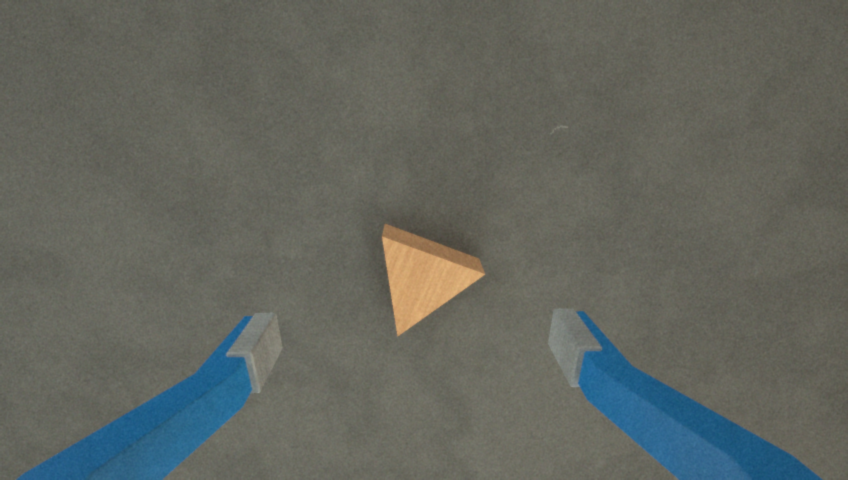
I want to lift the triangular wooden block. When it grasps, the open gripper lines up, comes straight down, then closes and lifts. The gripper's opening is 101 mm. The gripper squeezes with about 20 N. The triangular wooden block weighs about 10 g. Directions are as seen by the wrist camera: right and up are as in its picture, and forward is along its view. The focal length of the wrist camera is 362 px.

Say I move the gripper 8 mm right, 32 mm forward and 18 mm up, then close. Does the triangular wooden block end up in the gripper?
Yes.

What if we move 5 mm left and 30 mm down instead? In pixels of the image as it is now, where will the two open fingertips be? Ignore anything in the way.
(267, 410) and (537, 405)

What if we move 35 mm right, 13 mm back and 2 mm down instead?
(369, 346) and (667, 341)

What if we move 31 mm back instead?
(237, 358) and (586, 352)
